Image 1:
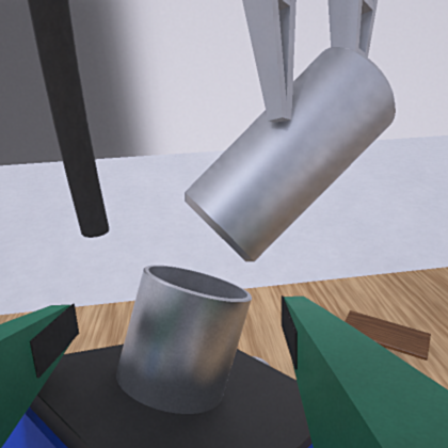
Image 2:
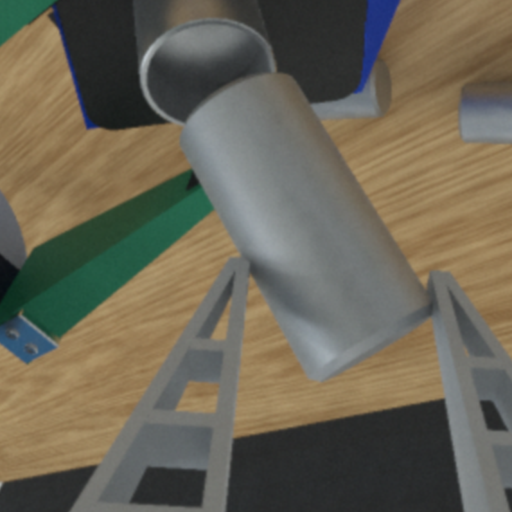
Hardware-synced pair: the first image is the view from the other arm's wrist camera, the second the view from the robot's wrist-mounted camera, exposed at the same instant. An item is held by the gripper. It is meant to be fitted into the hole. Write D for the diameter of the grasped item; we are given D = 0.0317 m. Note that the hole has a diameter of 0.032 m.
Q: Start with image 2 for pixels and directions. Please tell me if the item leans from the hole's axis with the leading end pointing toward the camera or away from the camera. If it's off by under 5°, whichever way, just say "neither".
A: toward
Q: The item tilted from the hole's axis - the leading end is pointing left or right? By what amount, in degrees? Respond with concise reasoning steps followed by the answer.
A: Leading end at [235, 109]
50 mm back along its center line: [340, 288]
If it were straight, that would be at [272, 272]
The difference has a component of 69.1 px right
At about 4.78 px/mm, that's 69.1 / 4.78 = 14.5 mm
Its back end leans asin(14.5 / 50) = 17° that way, so its leading end points left
Answer: left, 17°
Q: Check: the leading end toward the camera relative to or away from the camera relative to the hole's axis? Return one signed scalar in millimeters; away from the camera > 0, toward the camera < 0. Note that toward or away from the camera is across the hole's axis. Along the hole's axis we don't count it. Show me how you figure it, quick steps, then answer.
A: Image 2: leading end at [235, 109], hole at [209, 78]
Image 1: leading end at [215, 231], hole at [198, 281]
Let g be the gap along the axis, d the offset away from image 2's camera, and s the offset to the right in image 2
s ≈ 4.6 mm
In image 2 it looks 8.3 mm out along the axis: 0.61 g + 0.79 d - 0.02 s = 8.3
In image 1 it looks 16.8 mm out along the axis: 0.98 g - 0.1 d + 0.16 s = 16.8
Solving: g = 16.2 mm, d = -1.9 mm
Answer: -1.9
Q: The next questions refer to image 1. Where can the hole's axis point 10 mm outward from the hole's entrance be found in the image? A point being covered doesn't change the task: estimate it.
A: [207, 250]
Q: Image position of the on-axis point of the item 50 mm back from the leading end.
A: [324, 121]
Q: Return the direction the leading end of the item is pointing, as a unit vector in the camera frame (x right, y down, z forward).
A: [-0.70, 0.71, 0.02]
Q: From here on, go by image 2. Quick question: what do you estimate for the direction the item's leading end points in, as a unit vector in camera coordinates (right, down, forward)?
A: [-0.49, -0.83, 0.28]
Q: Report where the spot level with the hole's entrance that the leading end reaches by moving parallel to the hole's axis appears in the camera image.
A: [226, 68]
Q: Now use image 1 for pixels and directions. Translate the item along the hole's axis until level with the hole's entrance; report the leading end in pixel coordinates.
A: [202, 279]
